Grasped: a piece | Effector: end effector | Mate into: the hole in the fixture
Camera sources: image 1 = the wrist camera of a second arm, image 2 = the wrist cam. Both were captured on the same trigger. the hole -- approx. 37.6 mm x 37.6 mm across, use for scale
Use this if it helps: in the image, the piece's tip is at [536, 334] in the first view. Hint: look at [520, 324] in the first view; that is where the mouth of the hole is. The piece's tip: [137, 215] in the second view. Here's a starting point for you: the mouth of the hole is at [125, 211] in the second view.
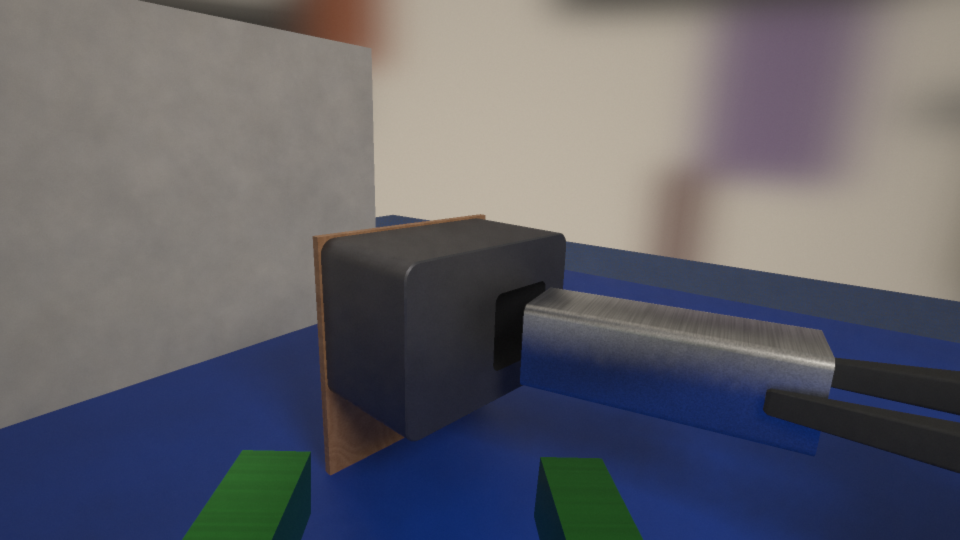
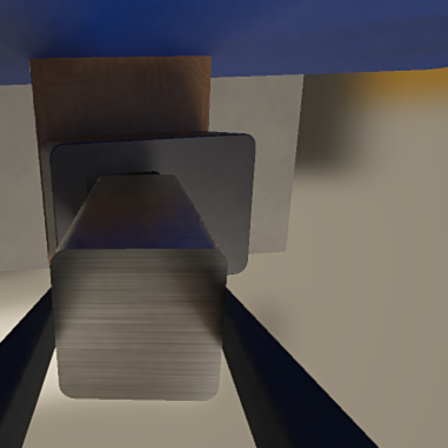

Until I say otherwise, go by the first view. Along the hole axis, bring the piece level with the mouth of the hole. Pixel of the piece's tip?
[517, 327]

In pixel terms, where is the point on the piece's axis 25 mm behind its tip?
[590, 344]

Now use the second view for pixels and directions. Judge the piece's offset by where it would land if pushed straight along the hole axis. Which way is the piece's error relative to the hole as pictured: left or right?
Right

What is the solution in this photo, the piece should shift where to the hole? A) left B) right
A

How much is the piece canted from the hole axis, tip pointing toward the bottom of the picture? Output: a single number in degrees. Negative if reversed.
-1

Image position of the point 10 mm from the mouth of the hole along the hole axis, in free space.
[131, 216]

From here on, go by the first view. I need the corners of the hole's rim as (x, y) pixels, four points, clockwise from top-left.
[495, 295], [546, 279], [541, 350], [492, 373]

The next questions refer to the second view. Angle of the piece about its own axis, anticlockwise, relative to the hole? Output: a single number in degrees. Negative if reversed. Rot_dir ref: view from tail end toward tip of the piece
-1

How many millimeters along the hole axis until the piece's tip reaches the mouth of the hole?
11.7 mm

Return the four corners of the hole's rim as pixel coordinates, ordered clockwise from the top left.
[85, 176], [161, 170], [161, 244], [90, 252]

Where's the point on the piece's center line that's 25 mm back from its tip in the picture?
[137, 229]

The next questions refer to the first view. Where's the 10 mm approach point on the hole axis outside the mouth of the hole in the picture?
[537, 330]

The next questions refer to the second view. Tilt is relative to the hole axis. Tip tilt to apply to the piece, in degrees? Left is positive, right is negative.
+17°

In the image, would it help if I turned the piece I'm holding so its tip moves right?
No

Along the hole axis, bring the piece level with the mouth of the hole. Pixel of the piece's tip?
[130, 210]

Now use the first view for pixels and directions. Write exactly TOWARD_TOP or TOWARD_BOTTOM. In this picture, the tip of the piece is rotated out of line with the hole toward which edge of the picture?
TOWARD_BOTTOM
